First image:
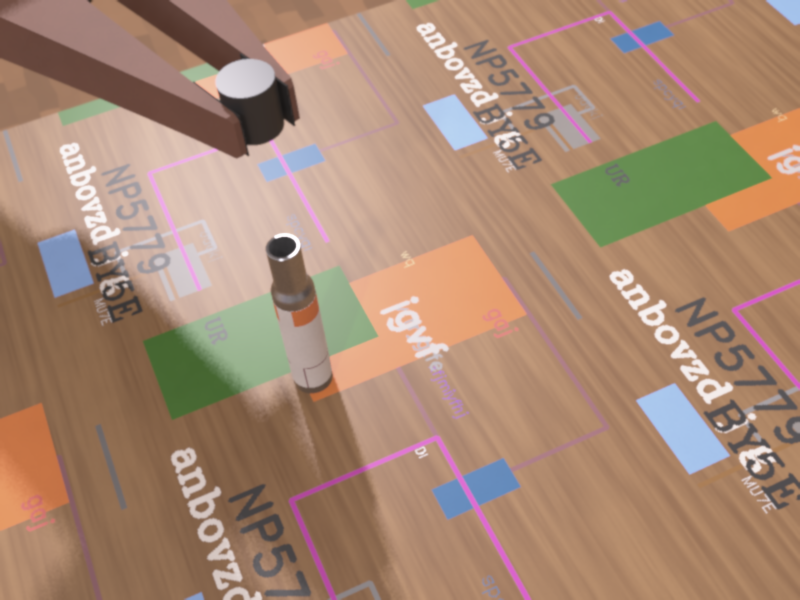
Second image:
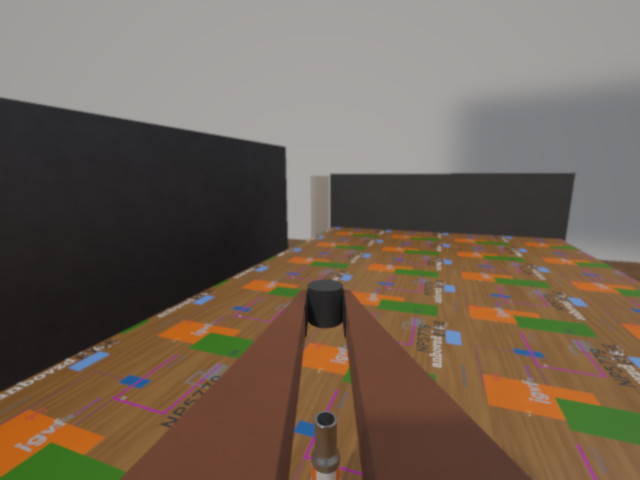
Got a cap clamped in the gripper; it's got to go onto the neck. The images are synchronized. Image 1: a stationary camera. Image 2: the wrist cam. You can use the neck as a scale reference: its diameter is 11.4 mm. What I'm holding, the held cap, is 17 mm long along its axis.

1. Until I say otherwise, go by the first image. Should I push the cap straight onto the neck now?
Yes. It's lined up and straight, so guide it straight on.
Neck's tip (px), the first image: [282, 246]
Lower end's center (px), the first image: [256, 126]
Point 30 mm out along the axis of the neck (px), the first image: [267, 180]
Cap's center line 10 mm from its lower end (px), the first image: [250, 99]
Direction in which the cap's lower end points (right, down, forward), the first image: [0.07, 0.62, 0.78]
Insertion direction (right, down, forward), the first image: [0.07, 0.62, 0.78]
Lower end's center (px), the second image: [325, 320]
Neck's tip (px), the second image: [325, 418]
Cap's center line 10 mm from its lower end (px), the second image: [325, 300]
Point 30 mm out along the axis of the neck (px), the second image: [325, 363]
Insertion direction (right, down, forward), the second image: [0.00, 0.98, 0.20]
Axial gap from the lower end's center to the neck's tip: 51.7 mm
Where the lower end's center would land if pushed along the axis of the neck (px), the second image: [325, 417]
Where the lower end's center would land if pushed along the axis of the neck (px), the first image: [284, 247]
